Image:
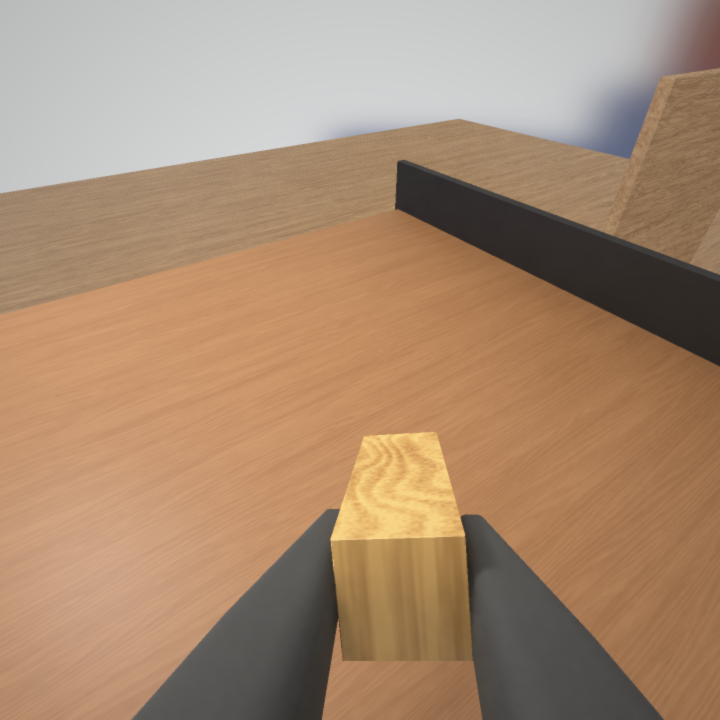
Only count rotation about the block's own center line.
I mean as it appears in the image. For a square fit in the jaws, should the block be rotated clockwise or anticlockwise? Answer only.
Clockwise
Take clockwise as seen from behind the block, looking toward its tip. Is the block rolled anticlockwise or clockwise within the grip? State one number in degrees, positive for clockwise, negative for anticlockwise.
-5
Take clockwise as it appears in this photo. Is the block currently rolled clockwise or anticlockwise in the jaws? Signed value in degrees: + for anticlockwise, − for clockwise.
5
